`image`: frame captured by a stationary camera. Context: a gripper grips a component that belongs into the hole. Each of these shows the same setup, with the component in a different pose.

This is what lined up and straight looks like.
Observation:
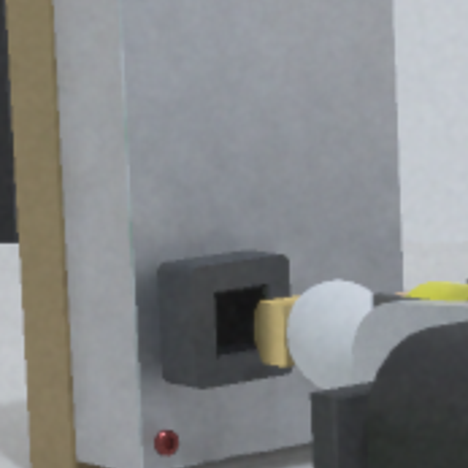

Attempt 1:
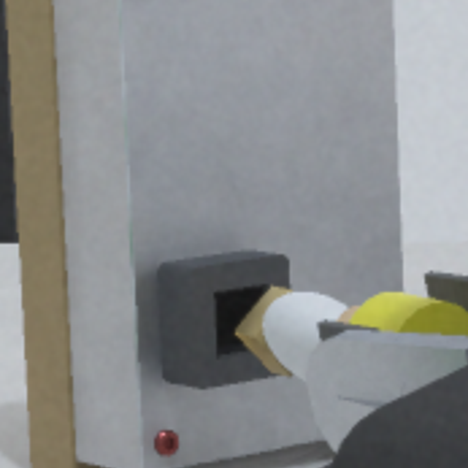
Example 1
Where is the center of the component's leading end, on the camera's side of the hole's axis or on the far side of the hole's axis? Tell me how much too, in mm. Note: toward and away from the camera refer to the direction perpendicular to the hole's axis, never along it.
4.1 mm to the camera's side
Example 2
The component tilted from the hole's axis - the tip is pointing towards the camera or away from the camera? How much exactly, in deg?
6 deg away
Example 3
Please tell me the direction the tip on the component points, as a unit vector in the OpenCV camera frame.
[-0.51, -0.10, 0.85]
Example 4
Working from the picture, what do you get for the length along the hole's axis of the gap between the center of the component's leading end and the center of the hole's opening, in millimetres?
9.2

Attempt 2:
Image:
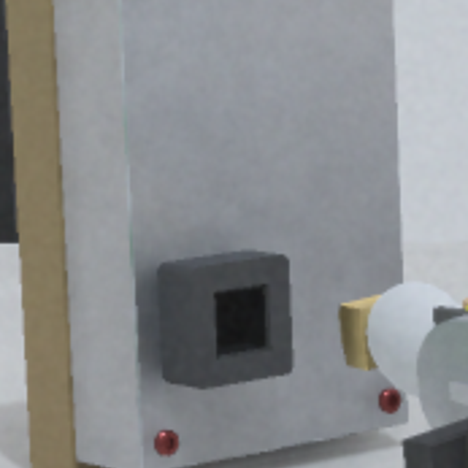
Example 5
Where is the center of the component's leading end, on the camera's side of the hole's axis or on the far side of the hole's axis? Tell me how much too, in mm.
6.0 mm to the far side
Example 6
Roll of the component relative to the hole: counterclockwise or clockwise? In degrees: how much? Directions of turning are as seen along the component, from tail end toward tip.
5 deg counterclockwise
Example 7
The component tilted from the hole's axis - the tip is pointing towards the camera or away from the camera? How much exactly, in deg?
6 deg away
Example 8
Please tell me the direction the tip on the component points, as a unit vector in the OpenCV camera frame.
[-0.51, -0.10, 0.85]
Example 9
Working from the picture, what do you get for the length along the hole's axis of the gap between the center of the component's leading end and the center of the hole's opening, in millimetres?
24.0
